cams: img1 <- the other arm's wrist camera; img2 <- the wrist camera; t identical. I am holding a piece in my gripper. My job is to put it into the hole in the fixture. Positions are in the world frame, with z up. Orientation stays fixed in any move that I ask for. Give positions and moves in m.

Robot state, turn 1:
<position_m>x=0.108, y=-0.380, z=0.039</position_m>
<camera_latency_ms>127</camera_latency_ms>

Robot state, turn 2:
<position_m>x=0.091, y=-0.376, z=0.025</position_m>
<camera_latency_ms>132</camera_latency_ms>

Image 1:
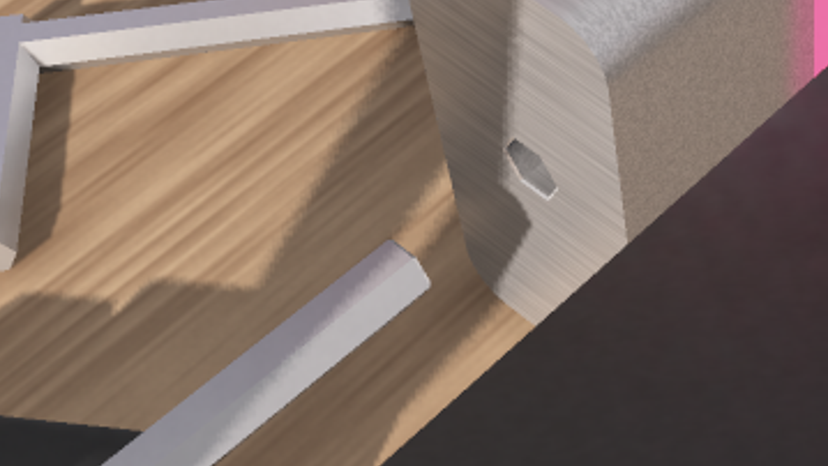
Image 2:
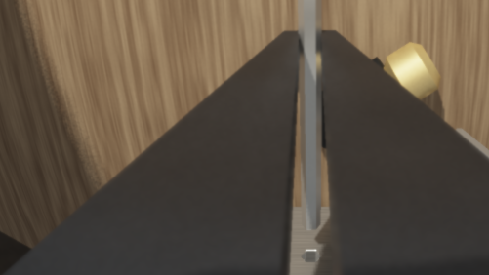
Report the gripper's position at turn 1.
x=0.108, y=-0.380, z=0.039
